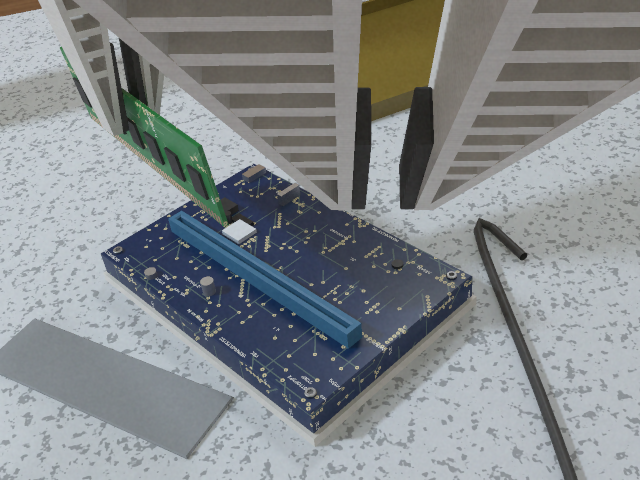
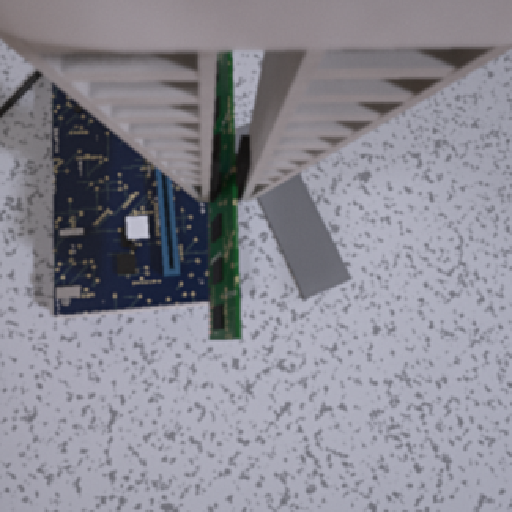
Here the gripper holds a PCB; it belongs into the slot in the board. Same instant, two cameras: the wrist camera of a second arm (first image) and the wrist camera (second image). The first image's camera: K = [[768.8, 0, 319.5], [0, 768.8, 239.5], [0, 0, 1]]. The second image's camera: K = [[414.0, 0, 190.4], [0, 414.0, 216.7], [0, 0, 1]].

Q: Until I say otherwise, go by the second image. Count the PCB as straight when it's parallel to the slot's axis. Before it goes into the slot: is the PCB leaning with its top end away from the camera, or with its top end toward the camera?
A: away
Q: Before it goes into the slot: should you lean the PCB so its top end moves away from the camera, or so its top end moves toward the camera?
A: toward
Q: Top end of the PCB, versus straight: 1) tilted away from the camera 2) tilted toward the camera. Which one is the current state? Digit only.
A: 1
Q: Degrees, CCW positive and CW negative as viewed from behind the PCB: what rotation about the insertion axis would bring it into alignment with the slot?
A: 6°
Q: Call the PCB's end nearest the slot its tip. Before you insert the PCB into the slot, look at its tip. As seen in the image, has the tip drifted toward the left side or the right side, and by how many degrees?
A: The left side, 6 degrees
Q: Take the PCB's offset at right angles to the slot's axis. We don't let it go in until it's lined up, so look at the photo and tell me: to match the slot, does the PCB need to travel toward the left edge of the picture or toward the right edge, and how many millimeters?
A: Toward the left edge, 21.4 mm
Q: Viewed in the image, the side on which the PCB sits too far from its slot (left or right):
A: Right
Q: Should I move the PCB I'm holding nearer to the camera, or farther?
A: I should move it farther.
